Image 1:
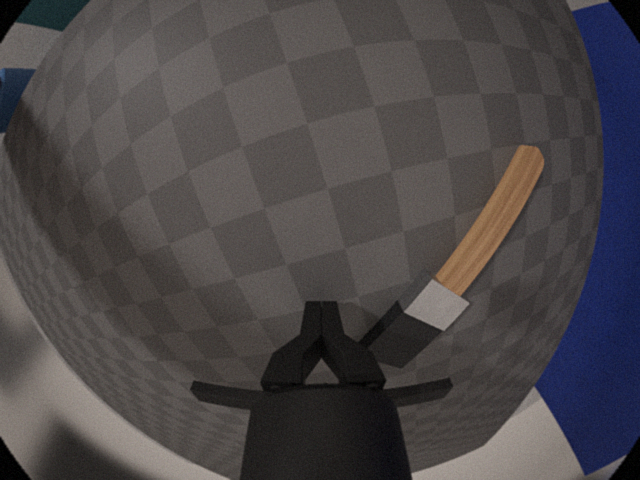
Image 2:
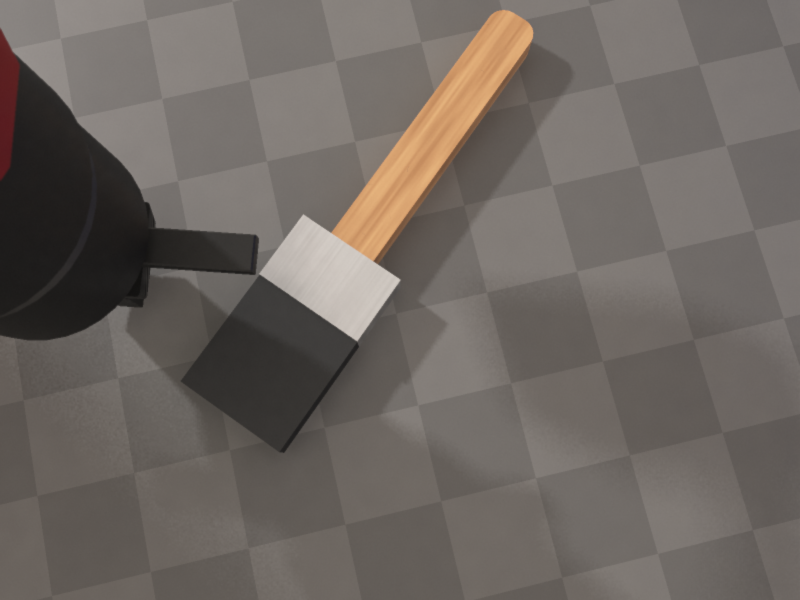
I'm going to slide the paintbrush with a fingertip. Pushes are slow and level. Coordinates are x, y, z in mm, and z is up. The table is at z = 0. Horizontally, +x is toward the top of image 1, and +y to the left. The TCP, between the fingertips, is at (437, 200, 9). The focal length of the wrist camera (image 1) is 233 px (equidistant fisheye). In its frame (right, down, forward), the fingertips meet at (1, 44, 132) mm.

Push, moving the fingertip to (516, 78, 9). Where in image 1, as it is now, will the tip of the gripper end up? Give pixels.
(520, 189)

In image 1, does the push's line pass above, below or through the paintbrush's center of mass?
Above it

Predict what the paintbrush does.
It slides, and turns clockwise by about 10° (seen from above).

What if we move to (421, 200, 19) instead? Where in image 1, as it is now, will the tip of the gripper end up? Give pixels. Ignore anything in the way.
(321, 344)

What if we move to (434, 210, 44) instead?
(301, 364)

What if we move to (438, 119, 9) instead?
(446, 304)
